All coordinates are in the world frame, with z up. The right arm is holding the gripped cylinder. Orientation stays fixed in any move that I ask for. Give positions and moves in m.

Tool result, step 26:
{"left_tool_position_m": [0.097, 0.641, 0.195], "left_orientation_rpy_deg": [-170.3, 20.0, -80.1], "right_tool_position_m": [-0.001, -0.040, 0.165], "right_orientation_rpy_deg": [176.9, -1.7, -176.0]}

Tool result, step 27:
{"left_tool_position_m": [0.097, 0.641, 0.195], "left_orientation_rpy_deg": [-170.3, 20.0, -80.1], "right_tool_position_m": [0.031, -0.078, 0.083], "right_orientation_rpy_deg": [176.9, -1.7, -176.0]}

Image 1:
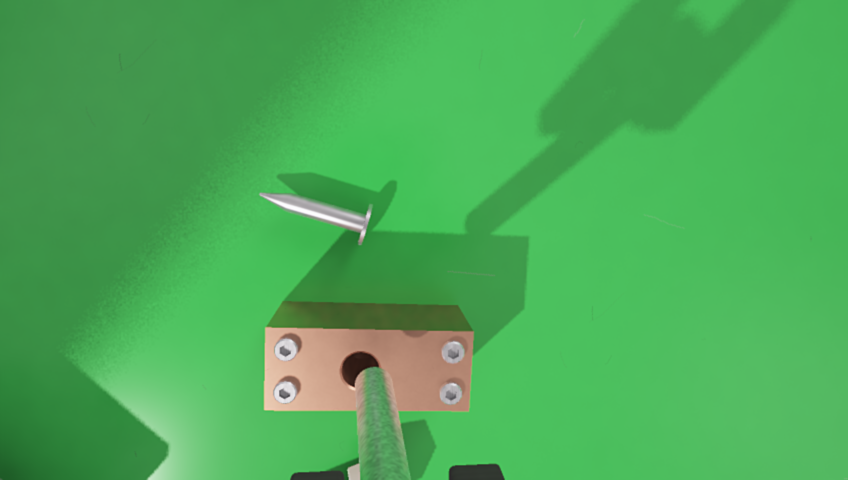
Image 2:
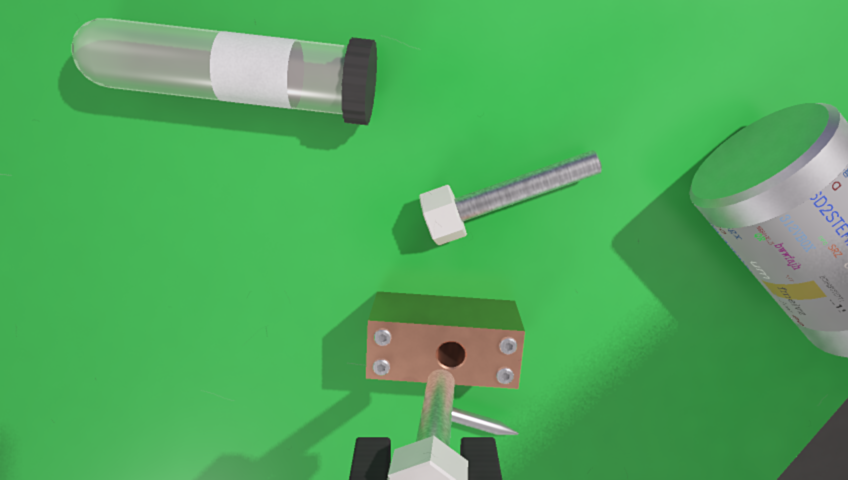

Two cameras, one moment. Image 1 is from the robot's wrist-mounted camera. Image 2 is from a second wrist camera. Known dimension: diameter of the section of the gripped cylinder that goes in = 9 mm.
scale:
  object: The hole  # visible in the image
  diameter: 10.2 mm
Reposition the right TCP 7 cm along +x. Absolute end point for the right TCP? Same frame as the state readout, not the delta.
[0.101, -0.078, 0.083]
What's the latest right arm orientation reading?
[176.9, -1.7, -176.0]
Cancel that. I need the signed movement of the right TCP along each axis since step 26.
[0.032, -0.038, -0.082]
